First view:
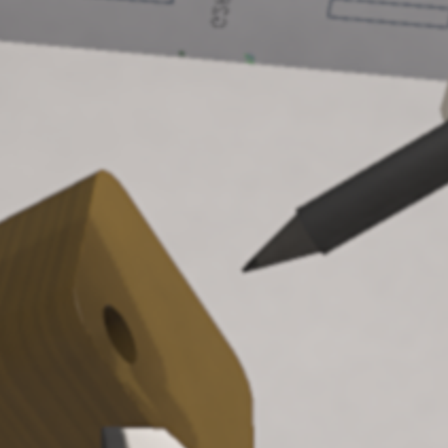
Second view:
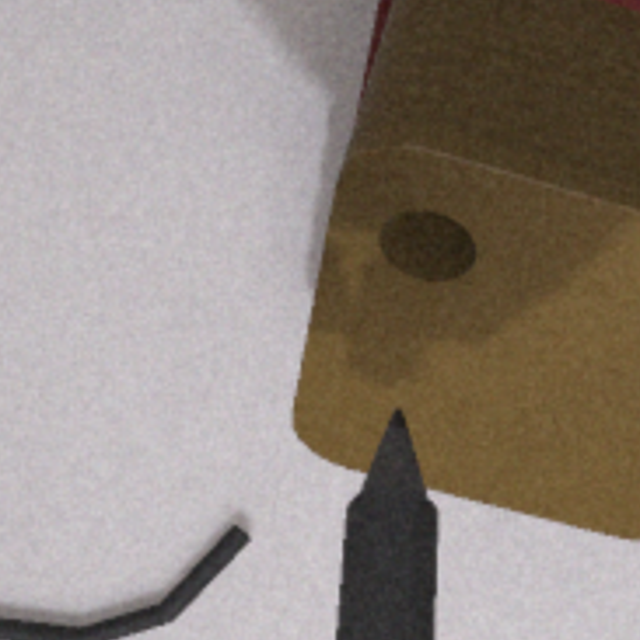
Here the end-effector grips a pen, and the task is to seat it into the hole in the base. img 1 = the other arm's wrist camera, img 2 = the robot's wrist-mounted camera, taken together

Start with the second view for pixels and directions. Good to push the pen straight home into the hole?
Not yet. Tilt the pen's tail end 8.0 deg left, pivoting on its leading end. Move the pen 1 mm left. Then slide it straight in.
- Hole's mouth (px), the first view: [120, 334]
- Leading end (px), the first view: [242, 271]
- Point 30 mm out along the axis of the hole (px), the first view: [262, 269]
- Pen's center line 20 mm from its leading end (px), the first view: [338, 215]
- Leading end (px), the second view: [398, 410]
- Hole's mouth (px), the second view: [427, 246]
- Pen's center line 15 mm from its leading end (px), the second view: [392, 521]
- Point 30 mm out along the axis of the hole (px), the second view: [380, 437]
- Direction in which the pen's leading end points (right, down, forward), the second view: [-0.02, -0.82, 0.57]
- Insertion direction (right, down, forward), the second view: [0.12, -0.81, 0.57]
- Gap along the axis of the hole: 26 mm
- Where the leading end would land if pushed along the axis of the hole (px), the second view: [437, 245]
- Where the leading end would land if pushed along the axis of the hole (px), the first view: [118, 327]

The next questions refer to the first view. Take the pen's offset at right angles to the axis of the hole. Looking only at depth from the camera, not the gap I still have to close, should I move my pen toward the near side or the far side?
Toward the near side.

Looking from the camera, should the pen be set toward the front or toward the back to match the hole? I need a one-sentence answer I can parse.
It should be set toward the front.
